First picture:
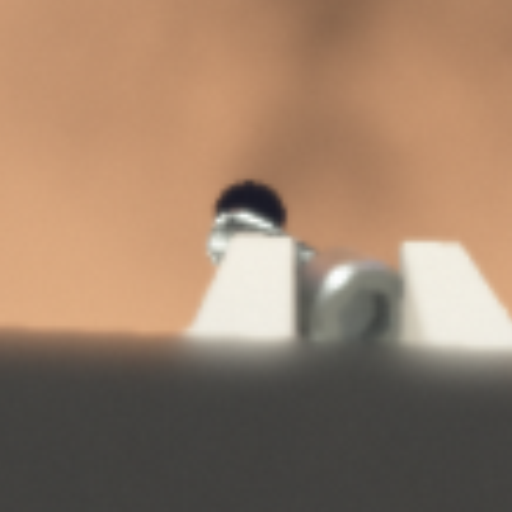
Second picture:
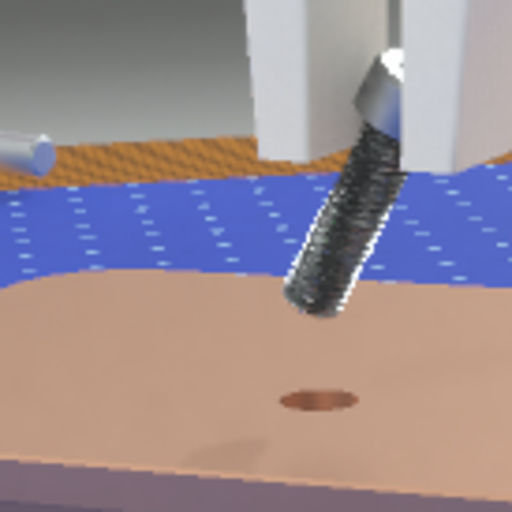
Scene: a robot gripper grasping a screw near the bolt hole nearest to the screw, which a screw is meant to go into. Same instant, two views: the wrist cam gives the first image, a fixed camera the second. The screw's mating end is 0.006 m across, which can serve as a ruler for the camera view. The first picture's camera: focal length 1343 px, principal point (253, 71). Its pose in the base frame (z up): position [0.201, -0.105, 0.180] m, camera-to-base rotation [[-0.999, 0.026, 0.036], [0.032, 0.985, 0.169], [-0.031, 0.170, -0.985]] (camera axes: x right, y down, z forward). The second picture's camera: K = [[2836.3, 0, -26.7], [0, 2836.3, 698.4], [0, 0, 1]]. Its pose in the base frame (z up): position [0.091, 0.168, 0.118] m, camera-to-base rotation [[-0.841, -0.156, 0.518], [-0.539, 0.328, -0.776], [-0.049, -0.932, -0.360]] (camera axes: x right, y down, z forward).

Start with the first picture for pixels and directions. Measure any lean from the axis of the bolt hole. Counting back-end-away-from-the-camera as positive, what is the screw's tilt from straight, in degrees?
-5 degrees

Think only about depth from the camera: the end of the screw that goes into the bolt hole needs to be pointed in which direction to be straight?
Toward the camera

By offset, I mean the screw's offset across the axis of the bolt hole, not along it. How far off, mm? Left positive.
1 mm

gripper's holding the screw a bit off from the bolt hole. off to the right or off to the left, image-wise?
to the left

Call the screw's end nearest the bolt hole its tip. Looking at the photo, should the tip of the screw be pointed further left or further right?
It should be pointed further right.

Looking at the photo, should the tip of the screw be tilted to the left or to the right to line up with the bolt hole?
To the right.
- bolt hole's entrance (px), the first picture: (249, 217)
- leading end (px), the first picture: (233, 240)
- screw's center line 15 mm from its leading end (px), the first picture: (308, 284)
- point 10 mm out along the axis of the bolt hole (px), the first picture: (245, 246)
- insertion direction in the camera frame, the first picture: [0.03, -0.17, 0.98]
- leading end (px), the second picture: (309, 303)
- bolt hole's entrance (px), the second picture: (319, 400)
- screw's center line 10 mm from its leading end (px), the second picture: (354, 213)
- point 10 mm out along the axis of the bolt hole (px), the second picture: (318, 296)
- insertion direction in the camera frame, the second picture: [0.05, 0.93, 0.36]
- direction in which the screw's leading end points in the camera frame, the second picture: [-0.35, 0.75, 0.56]
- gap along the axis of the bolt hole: 9 mm
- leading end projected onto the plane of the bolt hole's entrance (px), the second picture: (309, 398)
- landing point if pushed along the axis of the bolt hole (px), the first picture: (237, 213)
